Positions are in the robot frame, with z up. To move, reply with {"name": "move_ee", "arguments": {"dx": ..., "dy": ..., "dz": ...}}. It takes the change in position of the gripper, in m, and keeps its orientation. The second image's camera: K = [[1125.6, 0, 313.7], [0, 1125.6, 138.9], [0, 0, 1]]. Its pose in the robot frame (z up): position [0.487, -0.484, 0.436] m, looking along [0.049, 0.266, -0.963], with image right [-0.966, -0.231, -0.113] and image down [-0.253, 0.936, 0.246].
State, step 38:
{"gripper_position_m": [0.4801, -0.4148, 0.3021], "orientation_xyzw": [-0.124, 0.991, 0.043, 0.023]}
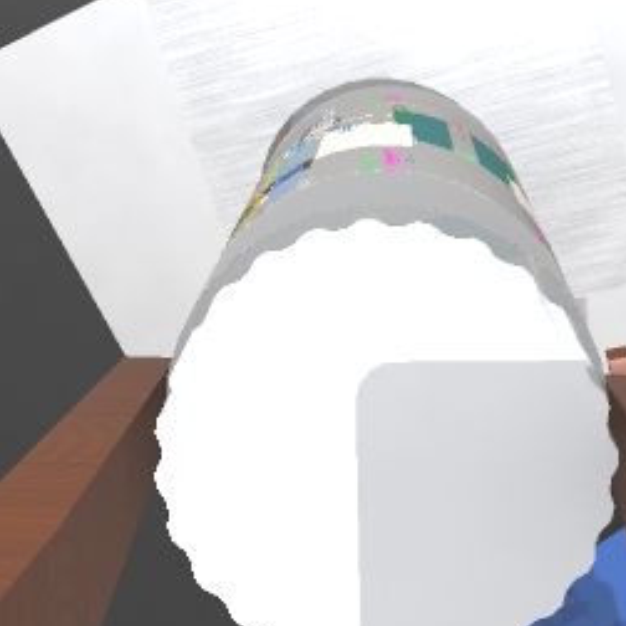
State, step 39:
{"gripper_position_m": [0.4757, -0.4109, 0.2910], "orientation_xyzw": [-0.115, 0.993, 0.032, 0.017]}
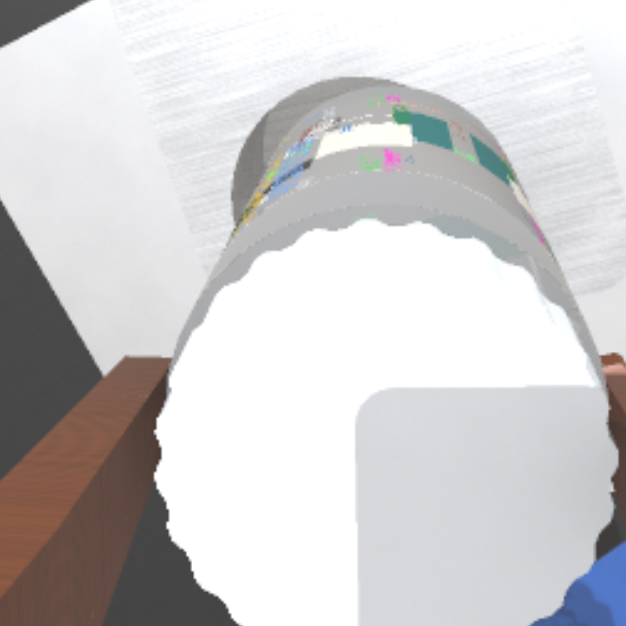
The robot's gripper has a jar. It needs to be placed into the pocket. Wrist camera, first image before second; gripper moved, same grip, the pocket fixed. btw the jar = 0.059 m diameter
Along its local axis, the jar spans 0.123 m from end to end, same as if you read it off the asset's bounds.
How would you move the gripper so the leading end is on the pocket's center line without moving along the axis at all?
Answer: {"name": "move_ee", "arguments": {"dx": 0.0071, "dy": 0.0016, "dz": 0.0000}}
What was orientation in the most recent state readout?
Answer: [-0.115, 0.993, 0.032, 0.017]
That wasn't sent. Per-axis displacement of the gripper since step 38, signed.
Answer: [-0.0044, 0.0039, -0.0111]
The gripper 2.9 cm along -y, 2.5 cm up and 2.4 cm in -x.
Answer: {"name": "move_ee", "arguments": {"dx": -0.0240, "dy": -0.0290, "dz": 0.0250}}
